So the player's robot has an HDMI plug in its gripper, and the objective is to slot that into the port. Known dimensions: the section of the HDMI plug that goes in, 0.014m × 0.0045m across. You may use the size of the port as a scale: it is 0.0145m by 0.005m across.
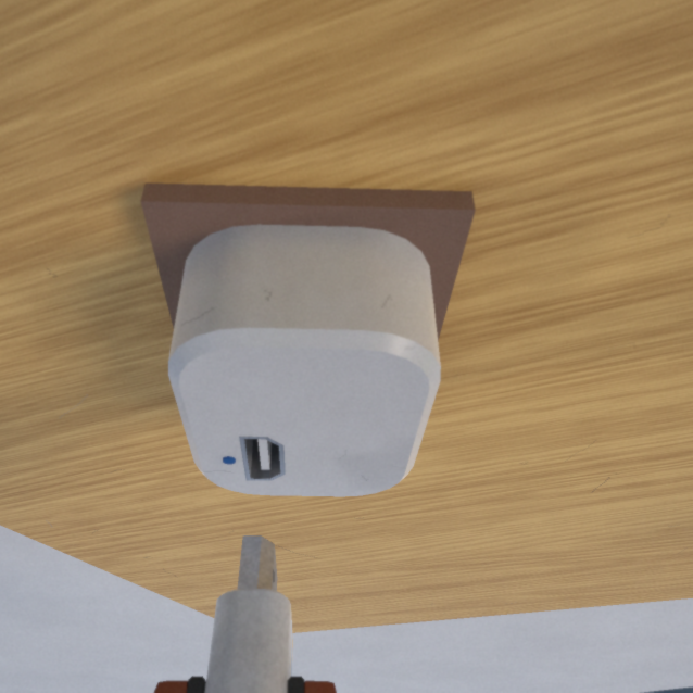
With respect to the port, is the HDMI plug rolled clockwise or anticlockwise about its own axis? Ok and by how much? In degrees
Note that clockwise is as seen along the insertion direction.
Anticlockwise, 1°

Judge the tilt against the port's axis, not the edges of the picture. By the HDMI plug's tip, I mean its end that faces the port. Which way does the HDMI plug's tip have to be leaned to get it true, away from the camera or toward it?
Toward

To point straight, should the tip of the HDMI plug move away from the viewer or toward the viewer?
toward

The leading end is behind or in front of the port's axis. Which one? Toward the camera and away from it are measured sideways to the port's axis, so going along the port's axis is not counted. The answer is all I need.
Behind

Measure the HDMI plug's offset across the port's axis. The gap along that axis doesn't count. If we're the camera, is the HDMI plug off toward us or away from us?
away from us

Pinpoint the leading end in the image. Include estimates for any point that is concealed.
(261, 560)

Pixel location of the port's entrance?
(263, 459)

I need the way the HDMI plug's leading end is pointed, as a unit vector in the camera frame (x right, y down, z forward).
[0.00, -0.64, 0.77]

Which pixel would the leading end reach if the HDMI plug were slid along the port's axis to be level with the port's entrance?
(266, 480)

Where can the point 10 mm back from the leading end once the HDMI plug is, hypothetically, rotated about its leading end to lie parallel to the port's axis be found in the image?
(256, 632)
